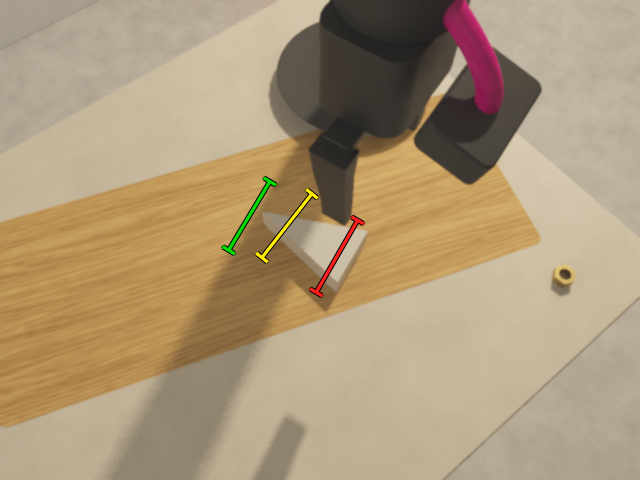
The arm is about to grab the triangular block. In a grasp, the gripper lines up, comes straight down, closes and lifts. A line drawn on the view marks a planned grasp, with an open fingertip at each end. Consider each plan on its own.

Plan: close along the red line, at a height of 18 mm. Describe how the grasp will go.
It's held firmly, and lifts cleanly.

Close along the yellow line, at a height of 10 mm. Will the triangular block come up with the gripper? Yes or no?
Yes
